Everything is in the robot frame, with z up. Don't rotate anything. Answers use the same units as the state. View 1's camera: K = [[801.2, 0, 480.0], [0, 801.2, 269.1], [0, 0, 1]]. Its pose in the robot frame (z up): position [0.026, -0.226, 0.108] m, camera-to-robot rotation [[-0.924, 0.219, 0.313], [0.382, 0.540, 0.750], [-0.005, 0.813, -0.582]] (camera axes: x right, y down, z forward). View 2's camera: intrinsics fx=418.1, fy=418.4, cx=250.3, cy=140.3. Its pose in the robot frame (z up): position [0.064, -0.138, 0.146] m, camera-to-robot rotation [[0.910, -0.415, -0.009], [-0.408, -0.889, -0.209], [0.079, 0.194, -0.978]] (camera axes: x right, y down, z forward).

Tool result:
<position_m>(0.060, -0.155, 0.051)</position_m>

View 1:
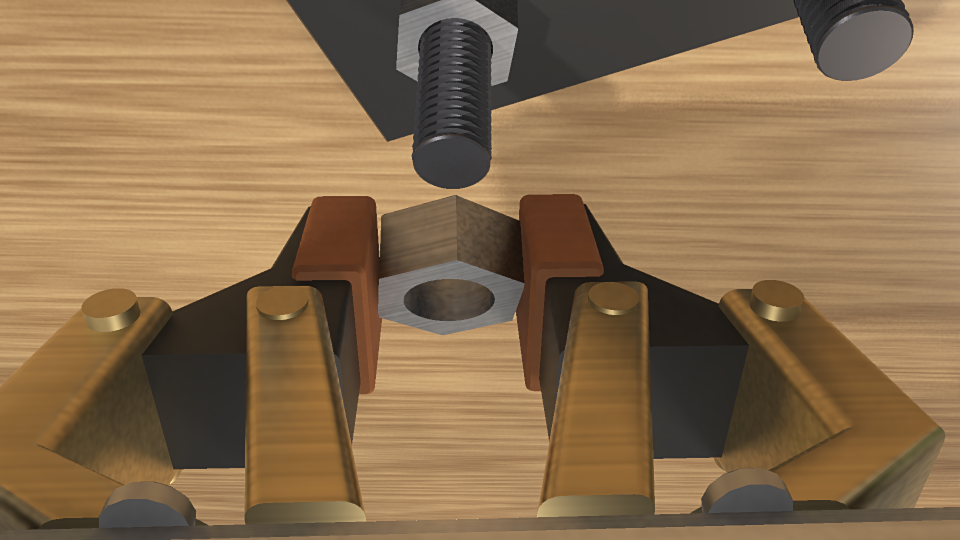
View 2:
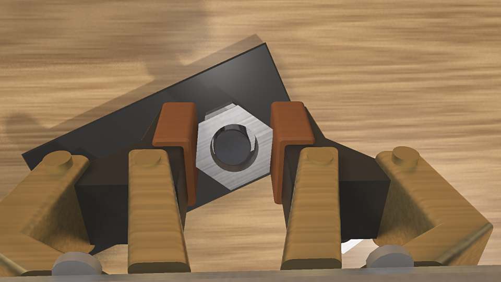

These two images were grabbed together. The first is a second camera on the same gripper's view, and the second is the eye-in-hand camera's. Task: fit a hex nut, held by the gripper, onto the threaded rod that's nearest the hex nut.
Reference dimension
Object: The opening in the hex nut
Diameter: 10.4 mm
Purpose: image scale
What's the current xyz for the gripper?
(0.060, -0.155, 0.051)

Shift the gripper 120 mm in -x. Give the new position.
(-0.060, -0.155, 0.051)
